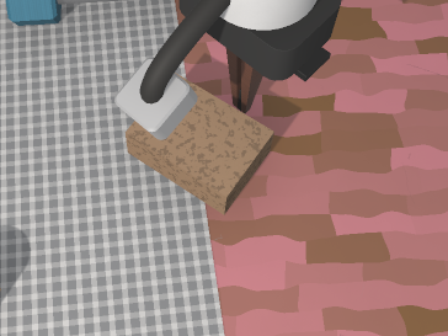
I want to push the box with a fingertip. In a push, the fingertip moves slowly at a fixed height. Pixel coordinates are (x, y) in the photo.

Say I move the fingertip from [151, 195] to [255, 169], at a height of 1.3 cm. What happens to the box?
It slides, and turns counterclockwise by about 35° (seen from above).
